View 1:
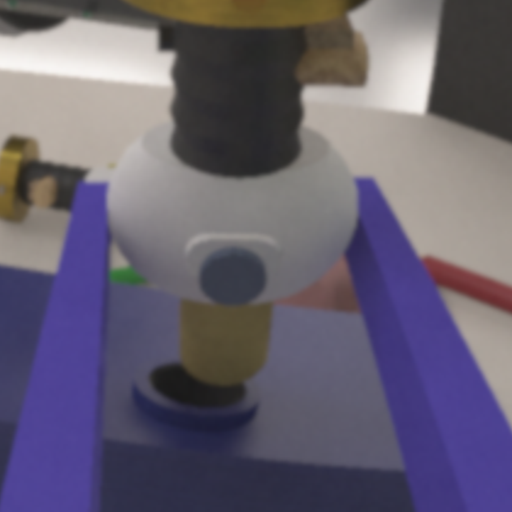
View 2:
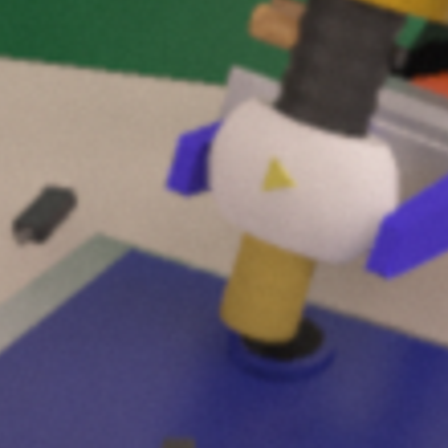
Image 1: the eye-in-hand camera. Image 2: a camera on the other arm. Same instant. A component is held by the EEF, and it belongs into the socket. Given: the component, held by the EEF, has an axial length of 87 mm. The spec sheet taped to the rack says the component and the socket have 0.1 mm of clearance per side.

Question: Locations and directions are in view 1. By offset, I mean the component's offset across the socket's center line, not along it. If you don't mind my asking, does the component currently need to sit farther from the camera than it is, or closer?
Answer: closer
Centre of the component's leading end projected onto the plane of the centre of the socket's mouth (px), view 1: (219, 376)

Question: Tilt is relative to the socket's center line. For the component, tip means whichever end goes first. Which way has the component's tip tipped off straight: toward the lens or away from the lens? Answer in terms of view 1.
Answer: Away from the lens, by 20°.

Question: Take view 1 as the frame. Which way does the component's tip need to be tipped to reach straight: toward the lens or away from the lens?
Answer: Toward the lens, by 20°.
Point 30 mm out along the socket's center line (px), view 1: (223, 239)
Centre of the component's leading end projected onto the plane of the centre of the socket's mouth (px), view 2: (256, 341)

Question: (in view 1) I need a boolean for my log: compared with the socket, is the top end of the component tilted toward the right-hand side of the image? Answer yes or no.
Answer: no

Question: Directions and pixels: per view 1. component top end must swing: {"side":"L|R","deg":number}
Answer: {"side":"R","deg":5}
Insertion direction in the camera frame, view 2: [-0.07, 0.85, 0.52]
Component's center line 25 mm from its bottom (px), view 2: (288, 221)
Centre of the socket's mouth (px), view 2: (282, 336)
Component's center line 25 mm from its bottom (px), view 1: (229, 255)

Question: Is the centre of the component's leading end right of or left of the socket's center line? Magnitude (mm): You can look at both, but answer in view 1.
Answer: Right, 4 mm
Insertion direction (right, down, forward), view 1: [-0.13, 0.98, 0.14]
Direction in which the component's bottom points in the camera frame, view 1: [0.02, 0.89, 0.45]
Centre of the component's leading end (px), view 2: (256, 323)
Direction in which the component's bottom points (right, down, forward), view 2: [-0.31, 0.91, 0.26]
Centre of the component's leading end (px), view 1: (223, 354)
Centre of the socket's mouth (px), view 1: (197, 383)
